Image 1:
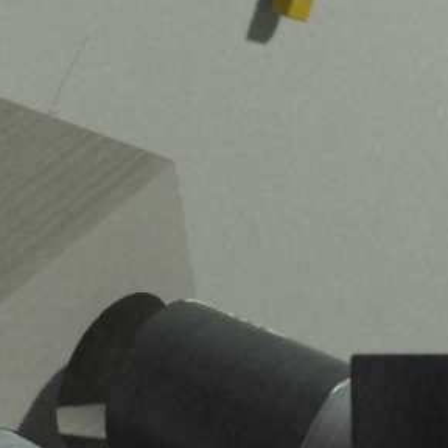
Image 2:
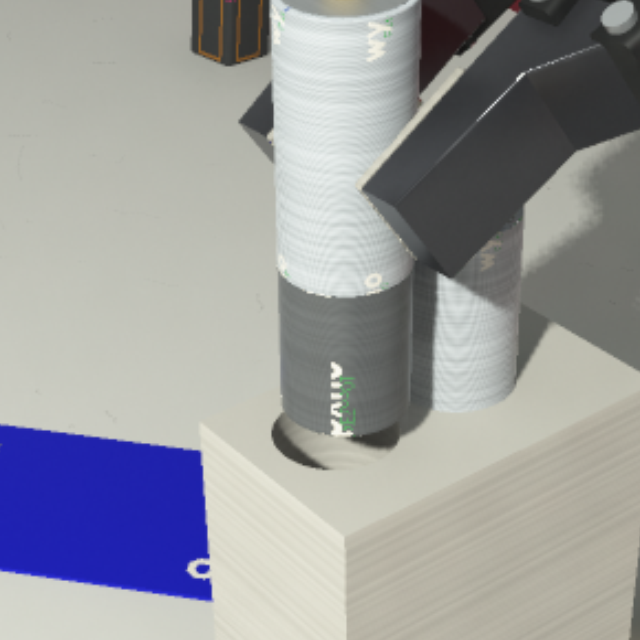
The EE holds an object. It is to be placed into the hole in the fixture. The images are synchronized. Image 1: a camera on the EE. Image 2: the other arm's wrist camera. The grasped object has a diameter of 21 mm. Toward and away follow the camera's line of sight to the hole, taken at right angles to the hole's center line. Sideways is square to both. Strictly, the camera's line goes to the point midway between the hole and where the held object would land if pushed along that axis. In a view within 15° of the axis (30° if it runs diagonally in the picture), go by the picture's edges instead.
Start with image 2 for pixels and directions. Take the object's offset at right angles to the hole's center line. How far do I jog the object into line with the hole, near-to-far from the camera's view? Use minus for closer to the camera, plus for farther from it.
+2.1 mm
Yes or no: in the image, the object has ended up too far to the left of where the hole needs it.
No
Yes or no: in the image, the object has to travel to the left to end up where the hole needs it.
Yes
